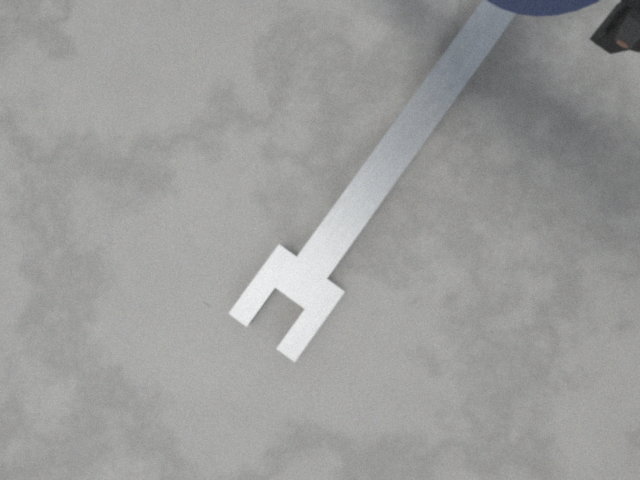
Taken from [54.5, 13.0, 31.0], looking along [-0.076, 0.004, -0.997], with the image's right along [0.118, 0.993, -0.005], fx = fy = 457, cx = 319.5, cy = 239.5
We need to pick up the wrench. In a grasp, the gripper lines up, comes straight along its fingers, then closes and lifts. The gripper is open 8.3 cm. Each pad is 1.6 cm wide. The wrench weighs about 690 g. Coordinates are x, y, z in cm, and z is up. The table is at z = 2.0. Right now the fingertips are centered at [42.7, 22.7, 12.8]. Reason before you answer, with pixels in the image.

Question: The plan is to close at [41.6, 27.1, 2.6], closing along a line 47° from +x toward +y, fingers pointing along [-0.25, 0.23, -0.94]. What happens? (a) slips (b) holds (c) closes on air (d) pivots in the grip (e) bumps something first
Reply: Open fingertips: [463, 11] and [570, 84]
Their height above the table: 0.6 cm
Way in: clear.
The fingers overlap it by 1.1 cm from their tips.
Width at the pads: 2.3 cm
Once gripped, the pads press on it about 5° from head-on.
Weight: about 690 g
Center of mass: [377, 177]
That's more twist than the pads can resist.
Answer: d
